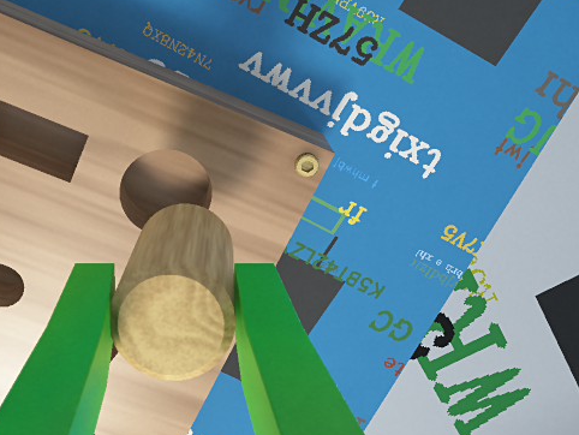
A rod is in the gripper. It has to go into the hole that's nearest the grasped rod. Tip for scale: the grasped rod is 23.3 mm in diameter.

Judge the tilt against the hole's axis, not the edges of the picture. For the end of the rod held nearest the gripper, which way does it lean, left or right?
left
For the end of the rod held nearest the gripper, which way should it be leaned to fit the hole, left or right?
right
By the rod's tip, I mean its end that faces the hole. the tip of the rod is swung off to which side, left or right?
right
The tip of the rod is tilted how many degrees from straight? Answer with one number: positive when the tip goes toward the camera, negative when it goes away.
-9.1°
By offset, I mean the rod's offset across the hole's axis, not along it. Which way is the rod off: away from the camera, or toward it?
away
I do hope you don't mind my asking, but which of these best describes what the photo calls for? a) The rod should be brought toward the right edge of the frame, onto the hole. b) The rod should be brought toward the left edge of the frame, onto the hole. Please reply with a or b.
b
